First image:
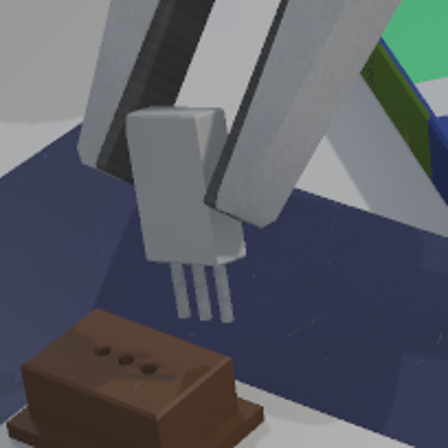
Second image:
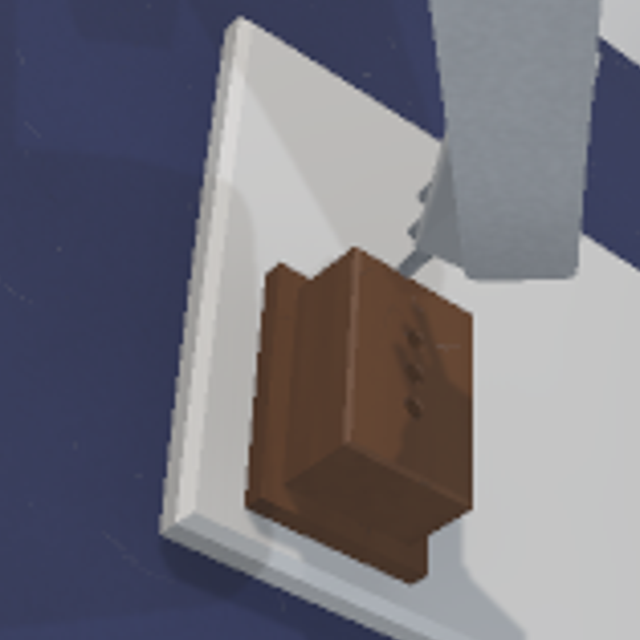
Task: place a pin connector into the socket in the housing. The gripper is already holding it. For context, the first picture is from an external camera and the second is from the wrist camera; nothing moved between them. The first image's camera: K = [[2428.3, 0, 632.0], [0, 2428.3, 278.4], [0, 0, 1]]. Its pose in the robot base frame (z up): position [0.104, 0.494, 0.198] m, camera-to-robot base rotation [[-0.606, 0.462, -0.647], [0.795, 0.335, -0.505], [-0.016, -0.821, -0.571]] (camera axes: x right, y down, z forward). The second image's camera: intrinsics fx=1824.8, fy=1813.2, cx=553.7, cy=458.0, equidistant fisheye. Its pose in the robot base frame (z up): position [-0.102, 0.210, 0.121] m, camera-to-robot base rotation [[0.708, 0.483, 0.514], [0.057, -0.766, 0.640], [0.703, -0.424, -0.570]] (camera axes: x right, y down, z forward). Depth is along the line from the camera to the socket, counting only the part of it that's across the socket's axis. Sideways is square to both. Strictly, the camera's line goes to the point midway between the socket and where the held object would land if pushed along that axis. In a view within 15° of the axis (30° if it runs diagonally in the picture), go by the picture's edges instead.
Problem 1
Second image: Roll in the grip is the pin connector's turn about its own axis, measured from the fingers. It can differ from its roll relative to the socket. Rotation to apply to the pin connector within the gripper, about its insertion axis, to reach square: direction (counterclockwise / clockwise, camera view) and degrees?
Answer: counterclockwise, 6°
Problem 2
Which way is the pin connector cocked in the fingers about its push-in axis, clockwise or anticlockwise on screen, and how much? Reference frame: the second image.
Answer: clockwise, 6°
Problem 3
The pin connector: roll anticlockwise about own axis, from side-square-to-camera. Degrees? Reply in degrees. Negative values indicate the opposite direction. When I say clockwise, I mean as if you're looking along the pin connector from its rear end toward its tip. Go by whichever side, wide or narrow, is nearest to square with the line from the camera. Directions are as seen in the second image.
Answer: +27
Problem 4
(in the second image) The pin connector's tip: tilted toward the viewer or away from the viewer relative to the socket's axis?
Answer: away
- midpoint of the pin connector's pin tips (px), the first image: (206, 318)
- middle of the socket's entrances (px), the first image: (125, 359)
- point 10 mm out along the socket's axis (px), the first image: (113, 288)
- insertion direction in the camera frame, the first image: [0.02, 0.82, 0.57]
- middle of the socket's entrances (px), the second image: (415, 373)
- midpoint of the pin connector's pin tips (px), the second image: (415, 233)
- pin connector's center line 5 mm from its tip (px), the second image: (442, 208)
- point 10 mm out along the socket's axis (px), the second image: (500, 315)
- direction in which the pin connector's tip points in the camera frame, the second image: [-0.48, 0.28, 0.83]
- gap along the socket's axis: 5.6 mm
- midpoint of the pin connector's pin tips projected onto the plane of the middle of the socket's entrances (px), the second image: (371, 266)
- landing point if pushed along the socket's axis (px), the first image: (211, 358)
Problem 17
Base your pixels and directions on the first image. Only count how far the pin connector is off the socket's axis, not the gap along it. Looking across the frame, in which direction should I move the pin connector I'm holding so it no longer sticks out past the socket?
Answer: To the left.
